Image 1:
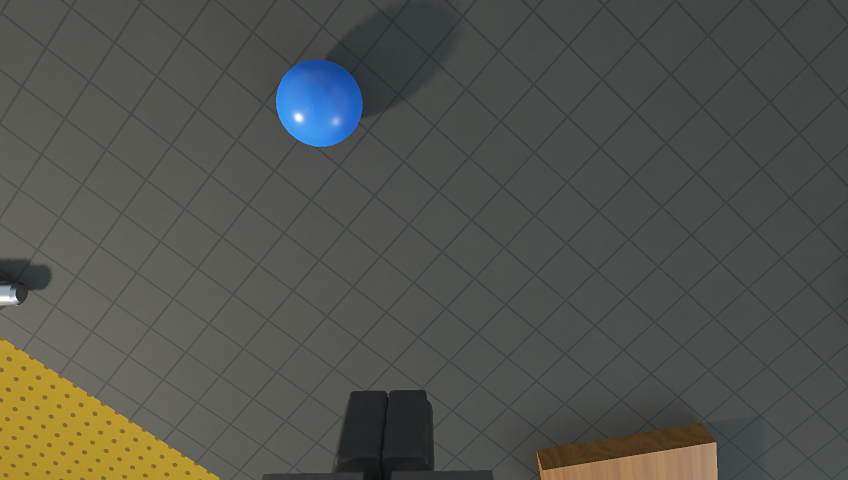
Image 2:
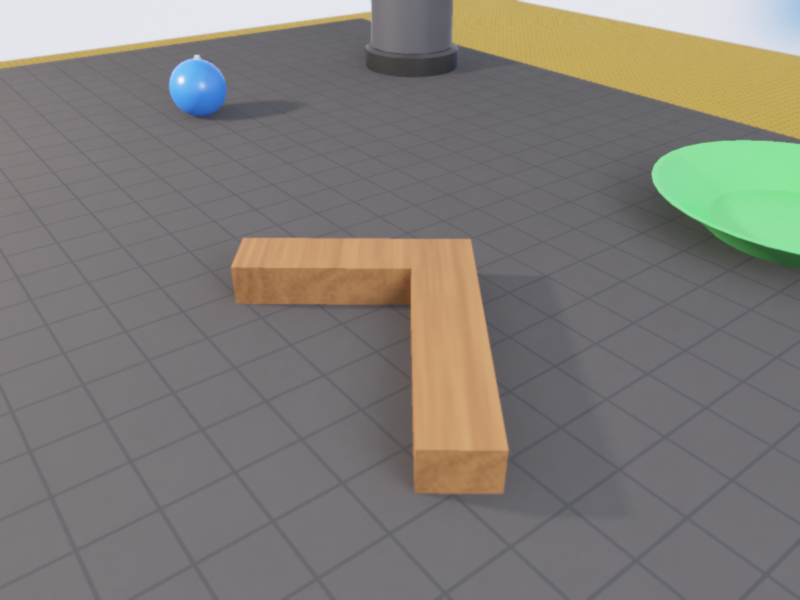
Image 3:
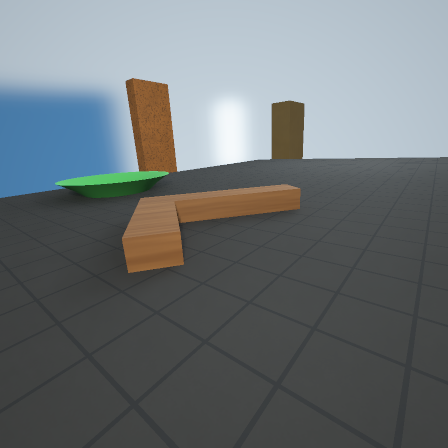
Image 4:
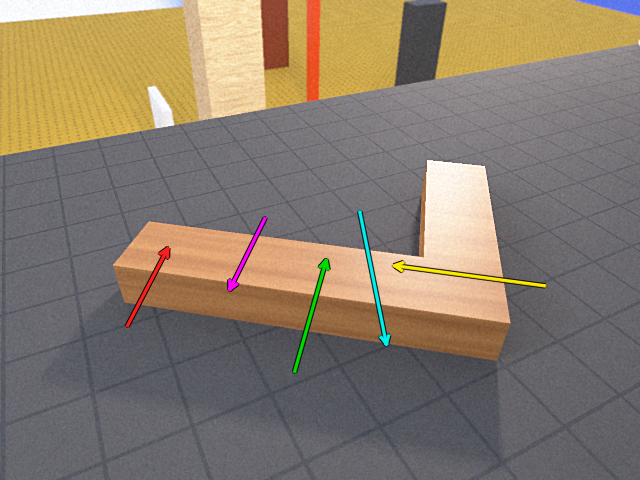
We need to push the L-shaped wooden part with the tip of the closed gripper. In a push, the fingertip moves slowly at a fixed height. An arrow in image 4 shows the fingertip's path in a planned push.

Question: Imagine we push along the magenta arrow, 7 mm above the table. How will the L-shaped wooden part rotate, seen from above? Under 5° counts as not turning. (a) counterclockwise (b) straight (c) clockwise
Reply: a
